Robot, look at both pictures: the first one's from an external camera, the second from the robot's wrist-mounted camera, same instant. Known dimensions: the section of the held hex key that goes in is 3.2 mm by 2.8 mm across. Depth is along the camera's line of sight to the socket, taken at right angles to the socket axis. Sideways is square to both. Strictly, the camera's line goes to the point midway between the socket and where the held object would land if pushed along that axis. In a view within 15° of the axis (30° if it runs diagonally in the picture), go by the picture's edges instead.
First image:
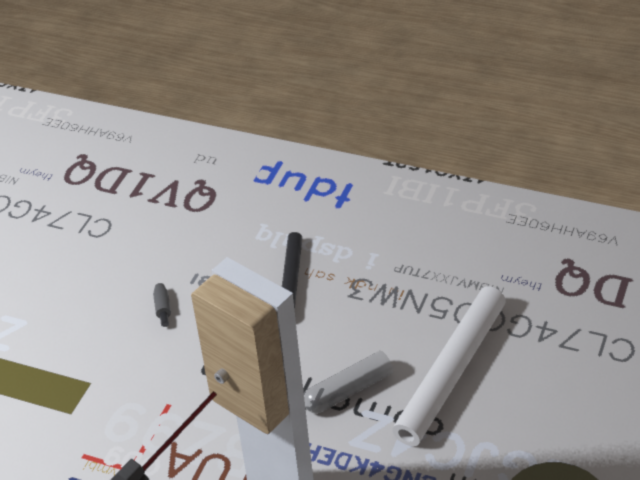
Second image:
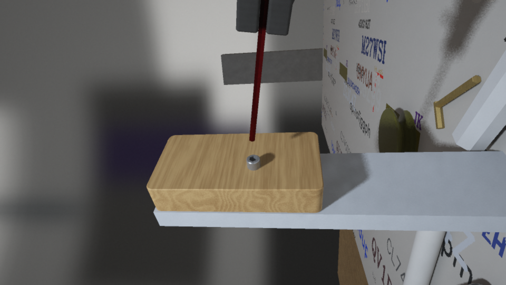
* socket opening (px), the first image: (218, 379)
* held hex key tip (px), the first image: (215, 392)
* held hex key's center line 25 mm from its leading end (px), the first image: (181, 428)
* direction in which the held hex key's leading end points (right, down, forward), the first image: [0.64, -0.67, 0.38]
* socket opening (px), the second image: (252, 158)
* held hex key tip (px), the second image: (252, 139)
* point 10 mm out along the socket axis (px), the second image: (250, 142)
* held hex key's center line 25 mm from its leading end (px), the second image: (256, 96)
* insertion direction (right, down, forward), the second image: [0.10, 0.77, 0.63]
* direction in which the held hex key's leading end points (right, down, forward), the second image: [-0.07, 0.73, 0.68]
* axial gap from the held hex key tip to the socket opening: 7.9 mm
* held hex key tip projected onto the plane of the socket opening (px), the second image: (253, 152)
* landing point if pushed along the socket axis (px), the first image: (225, 383)

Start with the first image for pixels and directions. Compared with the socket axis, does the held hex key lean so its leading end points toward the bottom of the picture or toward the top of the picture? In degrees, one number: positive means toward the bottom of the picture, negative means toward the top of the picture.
-3

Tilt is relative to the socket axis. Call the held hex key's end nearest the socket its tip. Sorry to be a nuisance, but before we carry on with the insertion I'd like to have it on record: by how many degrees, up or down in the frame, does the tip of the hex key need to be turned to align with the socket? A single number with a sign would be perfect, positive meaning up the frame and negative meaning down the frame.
-3°

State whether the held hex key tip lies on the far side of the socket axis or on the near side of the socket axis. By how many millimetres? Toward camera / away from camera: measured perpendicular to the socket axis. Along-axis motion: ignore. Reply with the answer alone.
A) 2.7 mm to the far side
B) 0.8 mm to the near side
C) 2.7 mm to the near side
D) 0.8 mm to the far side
C

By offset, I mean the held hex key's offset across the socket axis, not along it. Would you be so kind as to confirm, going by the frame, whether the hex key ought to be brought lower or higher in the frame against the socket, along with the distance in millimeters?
Higher, 4.0 mm

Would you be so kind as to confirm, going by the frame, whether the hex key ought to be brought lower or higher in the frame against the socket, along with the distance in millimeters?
Higher, 4.0 mm

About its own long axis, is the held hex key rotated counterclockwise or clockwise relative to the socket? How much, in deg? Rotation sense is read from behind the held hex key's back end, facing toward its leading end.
Hard to tell from this view: probably between 17° clockwise and 25° counterclockwise. A closer look or another angle would help.

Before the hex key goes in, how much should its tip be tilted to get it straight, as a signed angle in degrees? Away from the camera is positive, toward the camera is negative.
+10°

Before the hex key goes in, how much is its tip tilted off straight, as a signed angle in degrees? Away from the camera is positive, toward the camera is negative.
-10°

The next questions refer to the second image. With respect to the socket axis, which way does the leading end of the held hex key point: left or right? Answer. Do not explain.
left

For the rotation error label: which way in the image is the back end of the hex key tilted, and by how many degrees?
Right, 9°

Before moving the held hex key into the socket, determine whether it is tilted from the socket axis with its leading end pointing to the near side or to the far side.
far side

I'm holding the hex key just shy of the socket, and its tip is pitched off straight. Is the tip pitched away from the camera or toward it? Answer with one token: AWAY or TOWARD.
AWAY
